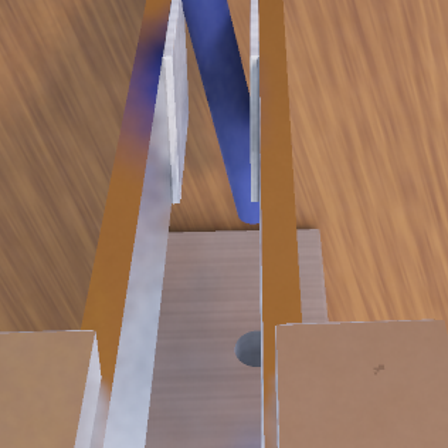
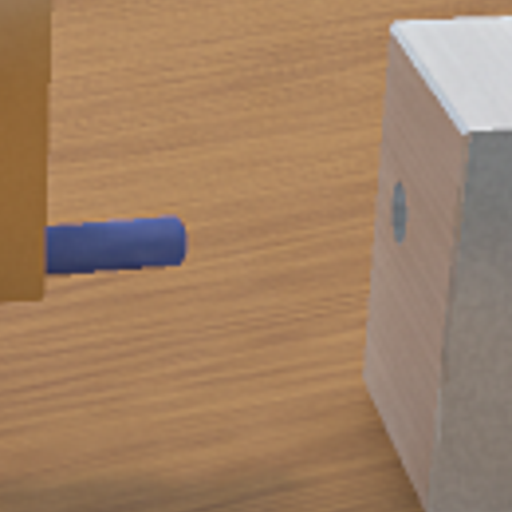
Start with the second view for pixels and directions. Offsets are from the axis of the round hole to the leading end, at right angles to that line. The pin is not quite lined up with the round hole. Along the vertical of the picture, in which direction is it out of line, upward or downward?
Downward

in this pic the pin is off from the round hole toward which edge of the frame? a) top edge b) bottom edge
b

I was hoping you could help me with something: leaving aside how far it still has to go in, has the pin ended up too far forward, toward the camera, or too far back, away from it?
back

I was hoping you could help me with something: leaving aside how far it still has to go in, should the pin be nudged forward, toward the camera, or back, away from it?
forward

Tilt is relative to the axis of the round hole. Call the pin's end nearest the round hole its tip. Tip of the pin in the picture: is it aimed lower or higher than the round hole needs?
higher

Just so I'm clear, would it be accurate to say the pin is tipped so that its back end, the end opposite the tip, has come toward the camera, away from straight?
Yes

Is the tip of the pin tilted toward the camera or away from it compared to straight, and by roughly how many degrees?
Away from the camera, 11°

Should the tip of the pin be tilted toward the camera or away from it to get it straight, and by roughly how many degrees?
Toward the camera, 11°
